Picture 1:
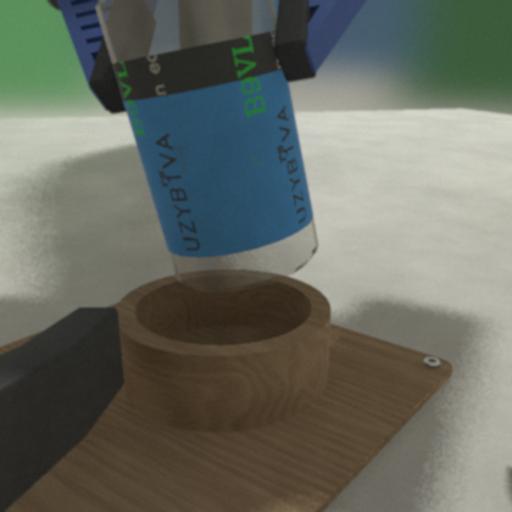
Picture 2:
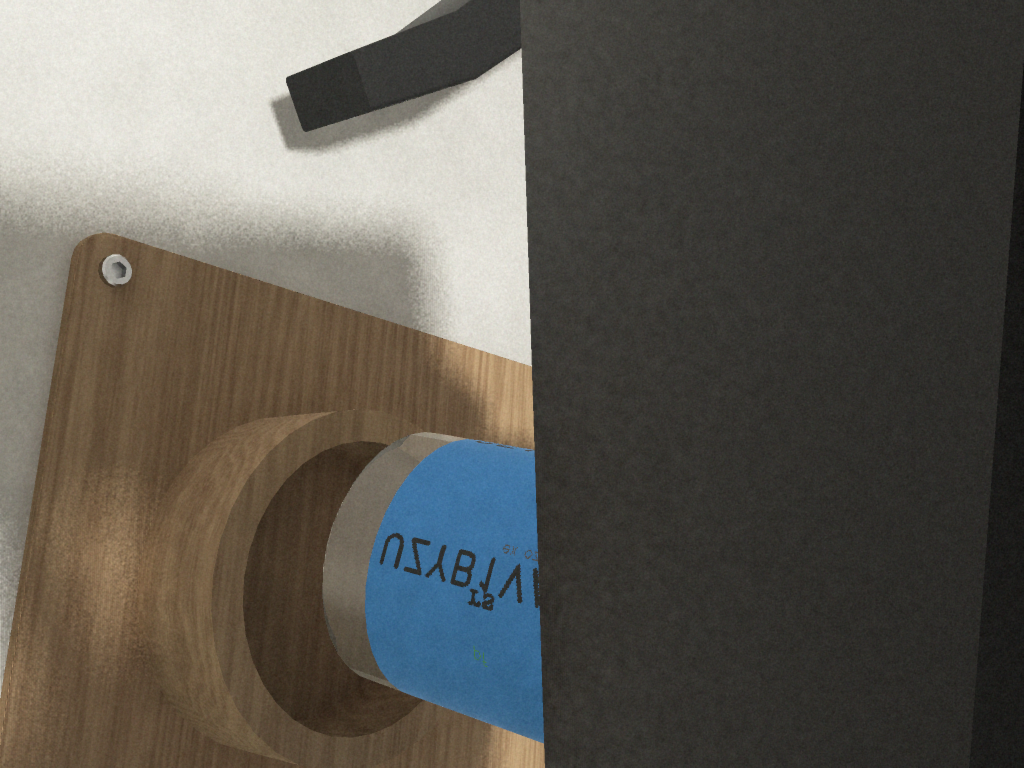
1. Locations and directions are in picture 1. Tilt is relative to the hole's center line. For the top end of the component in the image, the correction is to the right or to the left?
right
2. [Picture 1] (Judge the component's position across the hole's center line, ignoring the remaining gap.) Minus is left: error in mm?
6.1 mm
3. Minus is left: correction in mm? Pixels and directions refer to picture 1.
-6.1 mm
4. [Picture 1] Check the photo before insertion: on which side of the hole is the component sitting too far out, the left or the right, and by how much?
The right, 6.1 mm
